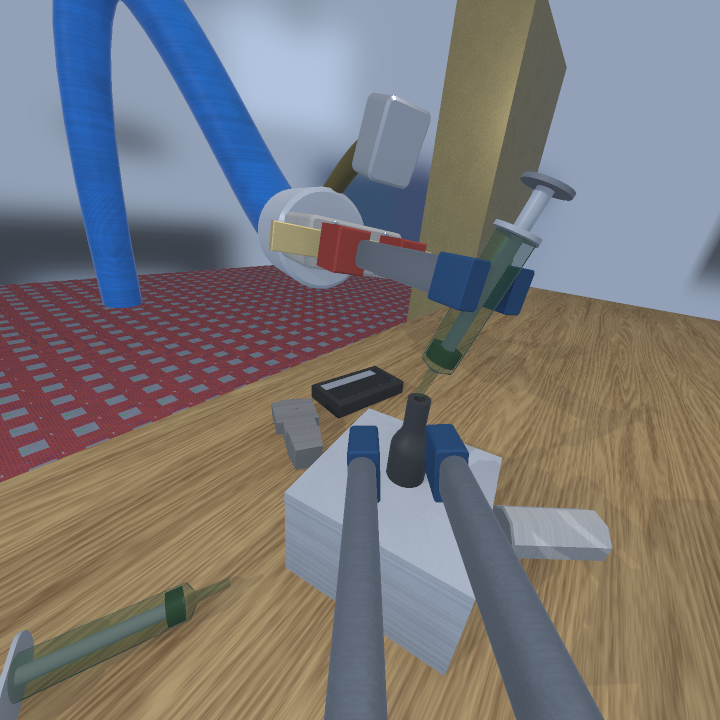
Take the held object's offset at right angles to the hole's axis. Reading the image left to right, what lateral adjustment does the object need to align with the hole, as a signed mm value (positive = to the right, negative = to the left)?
+0.8 mm
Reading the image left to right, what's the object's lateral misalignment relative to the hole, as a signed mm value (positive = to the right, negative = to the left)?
-0.8 mm
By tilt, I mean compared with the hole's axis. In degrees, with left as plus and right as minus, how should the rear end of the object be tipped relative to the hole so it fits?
+18°
